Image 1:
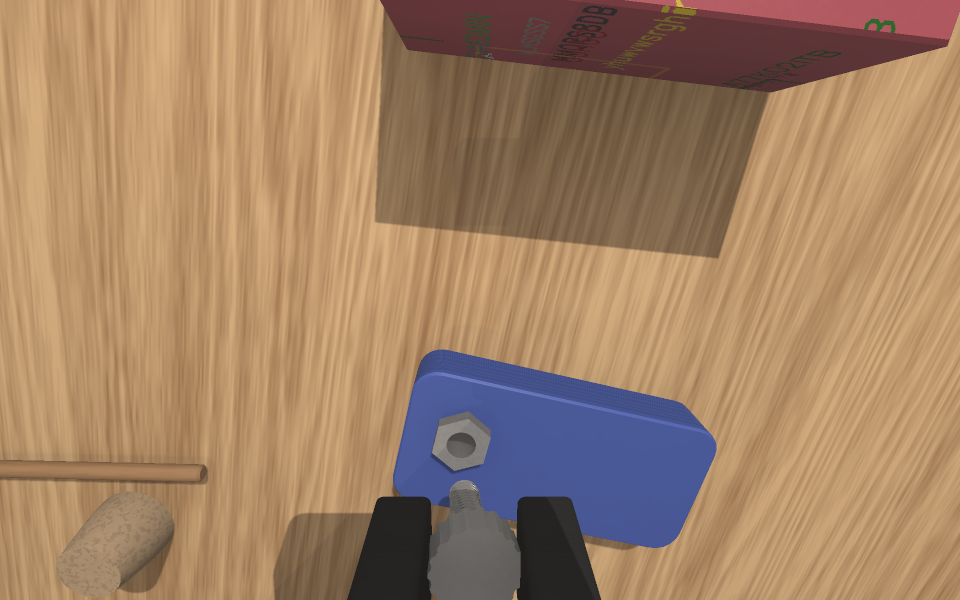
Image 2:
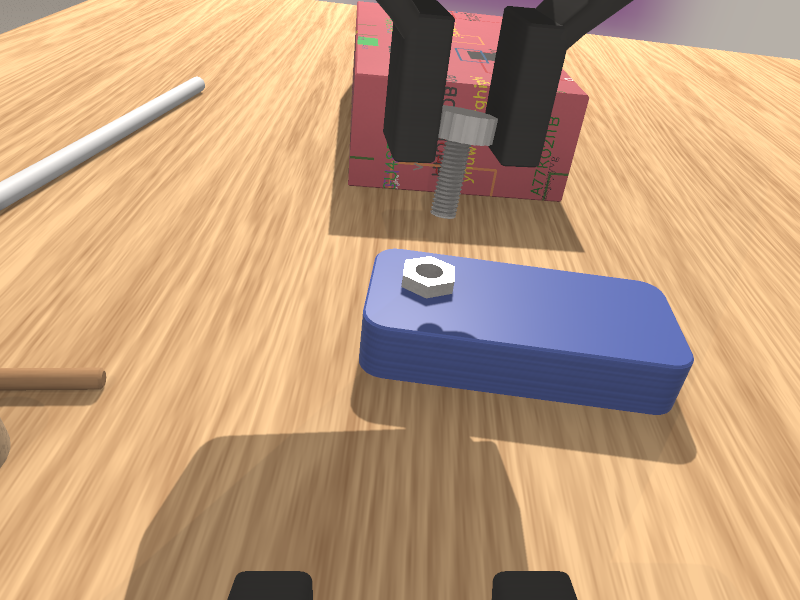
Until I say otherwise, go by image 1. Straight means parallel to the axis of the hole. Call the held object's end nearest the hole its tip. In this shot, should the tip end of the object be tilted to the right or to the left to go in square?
It should be tilted to the right.

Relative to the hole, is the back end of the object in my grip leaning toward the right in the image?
Yes

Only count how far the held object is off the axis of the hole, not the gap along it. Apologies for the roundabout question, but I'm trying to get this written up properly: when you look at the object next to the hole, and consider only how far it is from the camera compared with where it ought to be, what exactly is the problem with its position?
It's too far from the camera

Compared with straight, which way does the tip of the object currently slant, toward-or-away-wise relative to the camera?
Away from the camera

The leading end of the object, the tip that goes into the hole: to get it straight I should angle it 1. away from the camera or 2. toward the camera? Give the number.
2

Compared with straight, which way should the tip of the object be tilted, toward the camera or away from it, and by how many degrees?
Toward the camera, 10°

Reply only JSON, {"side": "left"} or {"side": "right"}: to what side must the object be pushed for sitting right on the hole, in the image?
{"side": "left"}

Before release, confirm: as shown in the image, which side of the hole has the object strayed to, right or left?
Right
